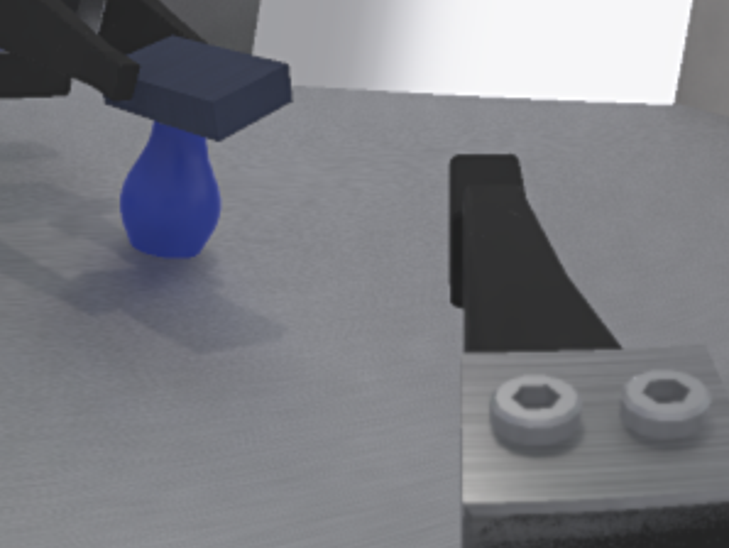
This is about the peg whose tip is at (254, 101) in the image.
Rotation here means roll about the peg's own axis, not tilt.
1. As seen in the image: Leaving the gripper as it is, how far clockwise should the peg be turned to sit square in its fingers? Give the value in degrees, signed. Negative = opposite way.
18.8
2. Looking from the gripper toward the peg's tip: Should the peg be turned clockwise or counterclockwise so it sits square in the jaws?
counterclockwise
